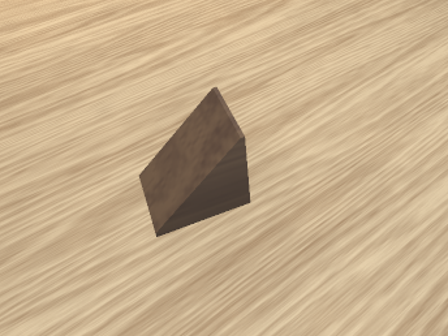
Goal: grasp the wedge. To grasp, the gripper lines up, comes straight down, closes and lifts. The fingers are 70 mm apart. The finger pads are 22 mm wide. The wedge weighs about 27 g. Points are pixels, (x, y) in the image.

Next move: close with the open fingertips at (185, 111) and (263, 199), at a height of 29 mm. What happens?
It's held firmly, and lifts cleanly.
